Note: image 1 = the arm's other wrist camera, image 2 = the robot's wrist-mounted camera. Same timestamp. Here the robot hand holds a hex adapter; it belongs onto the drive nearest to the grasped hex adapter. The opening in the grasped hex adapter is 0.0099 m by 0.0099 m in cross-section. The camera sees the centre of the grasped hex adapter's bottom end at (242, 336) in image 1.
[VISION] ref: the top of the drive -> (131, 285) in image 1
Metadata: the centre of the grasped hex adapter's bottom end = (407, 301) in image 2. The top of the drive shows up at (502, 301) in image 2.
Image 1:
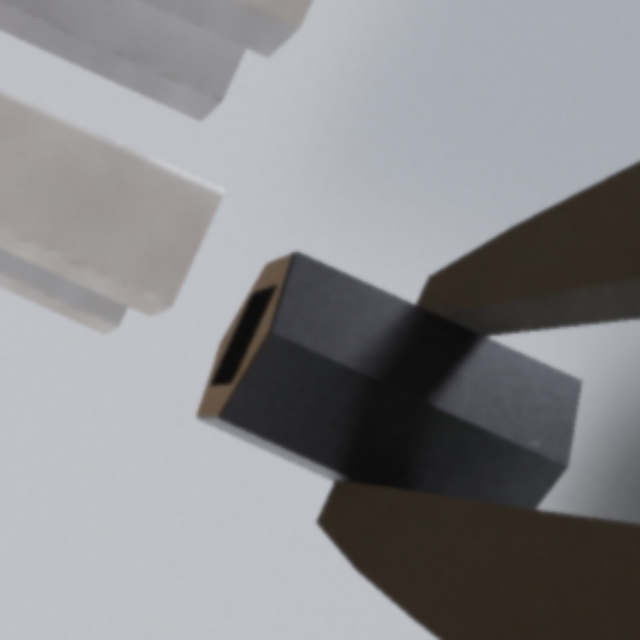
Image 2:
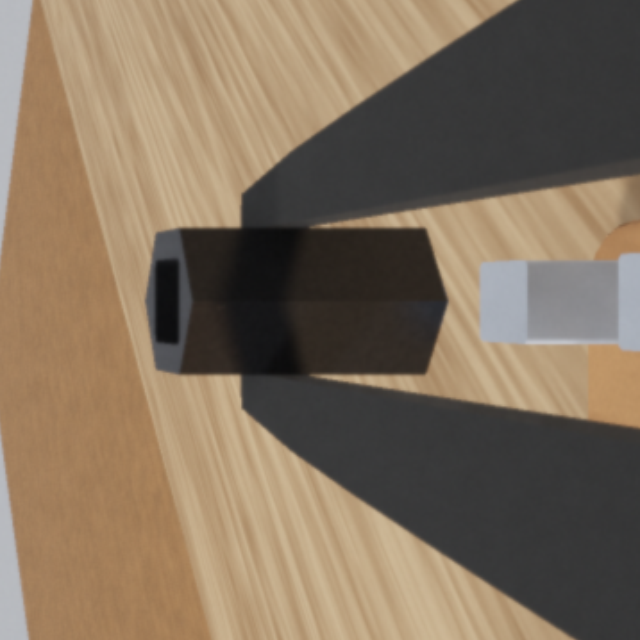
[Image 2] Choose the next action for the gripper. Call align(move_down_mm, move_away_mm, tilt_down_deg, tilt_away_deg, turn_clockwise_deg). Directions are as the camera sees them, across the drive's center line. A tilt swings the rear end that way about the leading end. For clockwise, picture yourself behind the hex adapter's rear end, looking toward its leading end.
align(0.1, 0.1, 0, 0, 0)
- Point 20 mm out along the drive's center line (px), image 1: (329, 375)
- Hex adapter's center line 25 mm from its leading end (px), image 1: (491, 450)
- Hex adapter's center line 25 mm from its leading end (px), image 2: (192, 301)
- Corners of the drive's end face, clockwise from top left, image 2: (480, 262), (527, 259), (527, 344), (480, 341)
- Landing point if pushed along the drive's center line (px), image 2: (503, 301)
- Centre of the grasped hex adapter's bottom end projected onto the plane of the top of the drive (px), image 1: (131, 285)
